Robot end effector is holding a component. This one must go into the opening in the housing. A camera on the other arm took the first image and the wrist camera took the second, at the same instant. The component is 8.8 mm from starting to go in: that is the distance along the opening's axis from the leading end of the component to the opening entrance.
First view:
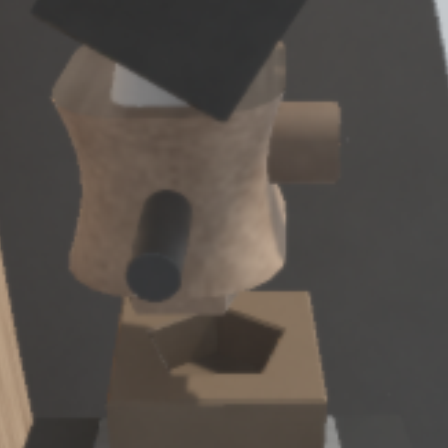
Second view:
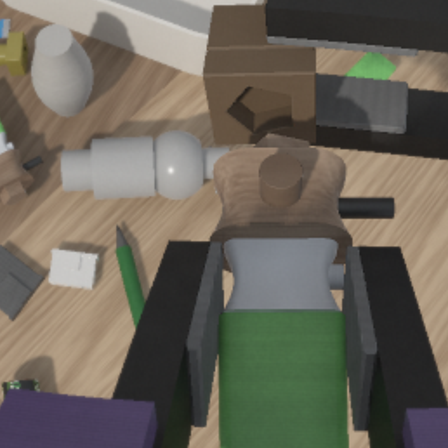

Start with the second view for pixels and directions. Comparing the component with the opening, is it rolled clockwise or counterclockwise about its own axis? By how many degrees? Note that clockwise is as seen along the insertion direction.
3° clockwise
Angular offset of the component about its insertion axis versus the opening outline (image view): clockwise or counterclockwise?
clockwise
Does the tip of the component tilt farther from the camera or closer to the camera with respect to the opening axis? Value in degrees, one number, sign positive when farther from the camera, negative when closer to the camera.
-1
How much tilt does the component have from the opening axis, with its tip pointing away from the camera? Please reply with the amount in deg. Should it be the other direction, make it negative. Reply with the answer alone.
-1
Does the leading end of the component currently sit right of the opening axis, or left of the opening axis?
right
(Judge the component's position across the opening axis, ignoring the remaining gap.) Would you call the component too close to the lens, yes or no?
No
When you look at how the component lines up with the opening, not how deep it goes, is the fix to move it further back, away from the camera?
No
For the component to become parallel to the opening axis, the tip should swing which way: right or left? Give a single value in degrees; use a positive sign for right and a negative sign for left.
2
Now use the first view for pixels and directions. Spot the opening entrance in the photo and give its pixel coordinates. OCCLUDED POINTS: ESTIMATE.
(216, 340)
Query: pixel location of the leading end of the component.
(184, 284)
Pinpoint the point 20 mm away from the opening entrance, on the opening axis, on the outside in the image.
(215, 164)
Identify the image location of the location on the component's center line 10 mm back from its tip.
(179, 192)
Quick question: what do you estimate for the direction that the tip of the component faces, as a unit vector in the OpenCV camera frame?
[0.02, 0.85, 0.52]
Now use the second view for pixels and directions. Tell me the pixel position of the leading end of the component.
(279, 154)
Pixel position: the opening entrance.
(262, 111)
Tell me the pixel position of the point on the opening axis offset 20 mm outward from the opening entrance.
(258, 189)
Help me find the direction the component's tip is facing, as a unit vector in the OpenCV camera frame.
[-0.03, -0.82, 0.58]
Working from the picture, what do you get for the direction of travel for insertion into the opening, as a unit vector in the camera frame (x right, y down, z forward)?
[0.00, -0.80, 0.60]
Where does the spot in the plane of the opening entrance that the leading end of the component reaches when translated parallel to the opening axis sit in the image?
(280, 121)
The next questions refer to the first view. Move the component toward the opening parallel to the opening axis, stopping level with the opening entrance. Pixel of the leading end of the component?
(186, 359)
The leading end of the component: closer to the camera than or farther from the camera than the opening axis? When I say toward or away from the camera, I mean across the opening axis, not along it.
closer
